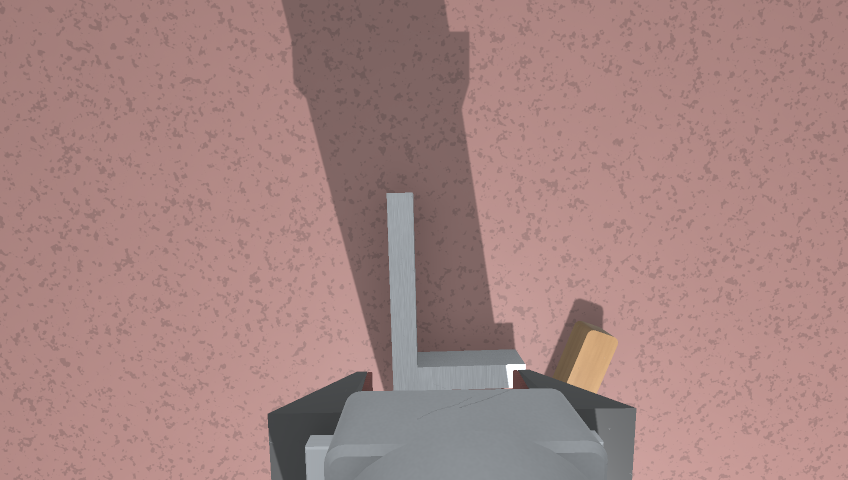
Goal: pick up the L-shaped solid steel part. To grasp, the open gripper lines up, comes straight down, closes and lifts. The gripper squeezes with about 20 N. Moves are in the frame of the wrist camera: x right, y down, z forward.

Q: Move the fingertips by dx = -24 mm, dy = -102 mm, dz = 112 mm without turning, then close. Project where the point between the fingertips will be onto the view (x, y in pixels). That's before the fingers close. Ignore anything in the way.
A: (403, 191)

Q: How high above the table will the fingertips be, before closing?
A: 11 mm

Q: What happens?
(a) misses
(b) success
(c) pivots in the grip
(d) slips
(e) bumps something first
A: c

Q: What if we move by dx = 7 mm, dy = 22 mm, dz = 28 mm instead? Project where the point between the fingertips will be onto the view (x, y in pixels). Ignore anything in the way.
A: (453, 400)

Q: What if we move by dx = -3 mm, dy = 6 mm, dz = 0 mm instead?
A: (435, 394)
